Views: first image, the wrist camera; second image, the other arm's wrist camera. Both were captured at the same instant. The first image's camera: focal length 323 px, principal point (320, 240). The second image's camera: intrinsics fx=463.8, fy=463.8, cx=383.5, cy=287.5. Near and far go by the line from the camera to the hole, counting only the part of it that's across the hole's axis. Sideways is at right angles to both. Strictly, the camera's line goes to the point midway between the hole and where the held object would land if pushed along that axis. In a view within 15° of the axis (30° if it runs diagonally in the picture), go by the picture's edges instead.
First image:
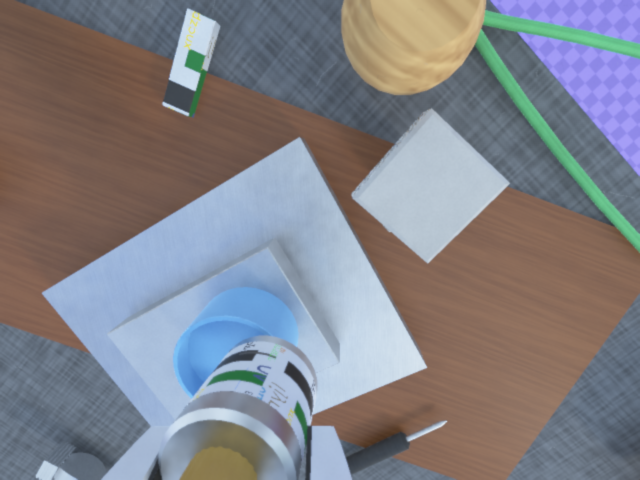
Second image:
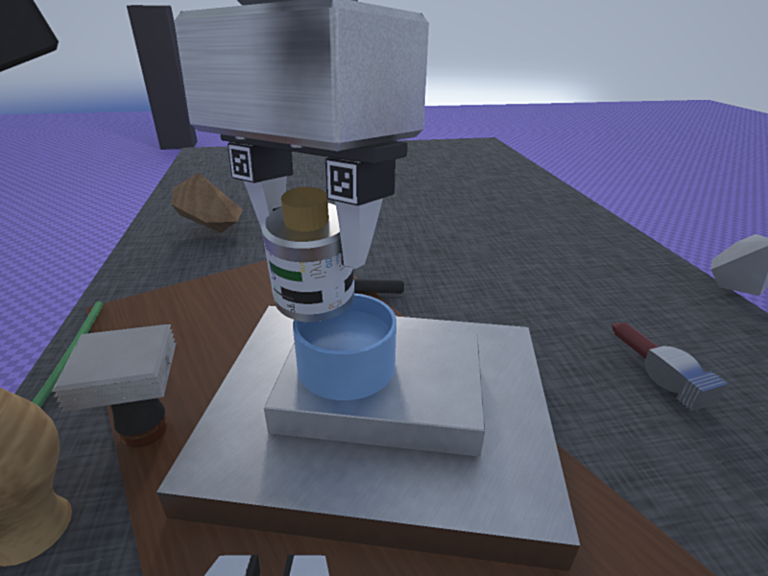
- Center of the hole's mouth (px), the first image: (230, 369)
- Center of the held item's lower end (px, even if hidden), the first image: (269, 379)
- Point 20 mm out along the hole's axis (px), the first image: (213, 402)
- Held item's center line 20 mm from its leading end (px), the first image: (254, 411)
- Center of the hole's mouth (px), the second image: (345, 320)
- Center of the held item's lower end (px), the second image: (314, 298)
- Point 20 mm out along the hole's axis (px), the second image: (343, 287)
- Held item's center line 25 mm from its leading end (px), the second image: (310, 259)
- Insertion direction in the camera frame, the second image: [-0.01, 0.85, 0.52]
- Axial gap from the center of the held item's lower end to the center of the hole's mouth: 6.9 mm
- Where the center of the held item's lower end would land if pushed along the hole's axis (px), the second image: (315, 308)
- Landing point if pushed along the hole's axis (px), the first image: (273, 368)

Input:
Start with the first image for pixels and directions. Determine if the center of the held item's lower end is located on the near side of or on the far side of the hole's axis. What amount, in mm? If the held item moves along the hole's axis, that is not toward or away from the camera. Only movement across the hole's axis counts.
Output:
8.7 mm to the near side

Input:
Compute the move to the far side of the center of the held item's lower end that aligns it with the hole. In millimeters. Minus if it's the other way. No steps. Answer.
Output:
8.7

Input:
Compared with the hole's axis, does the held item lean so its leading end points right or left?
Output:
Right

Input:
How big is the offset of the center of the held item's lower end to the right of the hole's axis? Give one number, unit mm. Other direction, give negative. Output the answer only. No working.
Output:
17.4

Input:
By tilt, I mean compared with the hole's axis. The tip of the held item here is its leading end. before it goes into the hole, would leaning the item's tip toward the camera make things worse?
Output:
no

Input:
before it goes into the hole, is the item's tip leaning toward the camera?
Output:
no
